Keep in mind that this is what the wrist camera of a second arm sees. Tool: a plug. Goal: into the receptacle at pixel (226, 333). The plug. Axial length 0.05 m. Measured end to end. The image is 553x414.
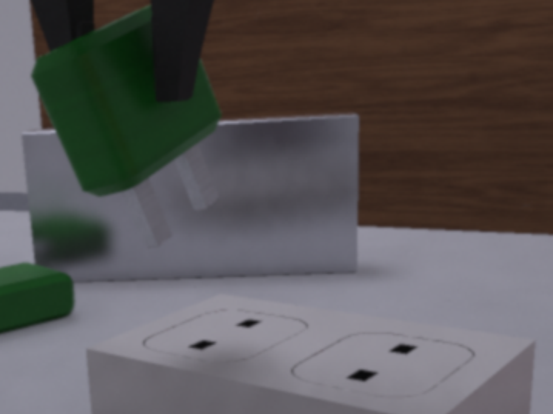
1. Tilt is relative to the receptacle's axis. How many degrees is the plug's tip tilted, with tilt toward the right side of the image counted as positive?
19°
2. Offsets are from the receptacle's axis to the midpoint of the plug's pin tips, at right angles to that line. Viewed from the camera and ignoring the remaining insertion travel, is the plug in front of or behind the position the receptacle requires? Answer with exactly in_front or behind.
in_front
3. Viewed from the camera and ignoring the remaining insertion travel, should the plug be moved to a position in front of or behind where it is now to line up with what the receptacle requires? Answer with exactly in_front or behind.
behind
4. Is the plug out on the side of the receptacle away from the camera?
No
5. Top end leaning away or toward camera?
toward
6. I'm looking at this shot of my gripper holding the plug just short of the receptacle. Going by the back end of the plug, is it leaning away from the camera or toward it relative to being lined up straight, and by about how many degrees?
Toward the camera, 5°
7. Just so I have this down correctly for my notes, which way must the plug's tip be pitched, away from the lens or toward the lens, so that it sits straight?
Toward
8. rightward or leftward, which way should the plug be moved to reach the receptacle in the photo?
rightward
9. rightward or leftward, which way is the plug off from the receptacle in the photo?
leftward
